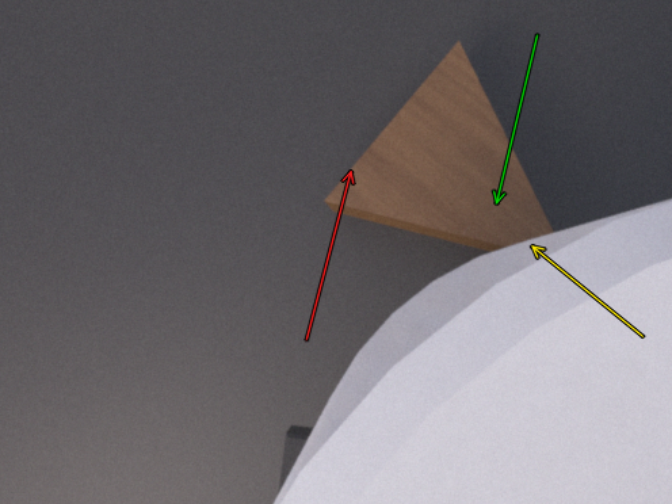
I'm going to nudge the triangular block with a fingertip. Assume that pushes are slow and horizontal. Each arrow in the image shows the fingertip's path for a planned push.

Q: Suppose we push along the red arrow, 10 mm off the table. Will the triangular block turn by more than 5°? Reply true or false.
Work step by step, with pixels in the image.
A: The push goes from (306, 339) to (350, 171).
In the image, it goes mostly up.
The center of mass is at (446, 175).
The push's line passes left of the center of mass.
Pushing up, left of the center of mass, turns it clockwise.
Answer: true
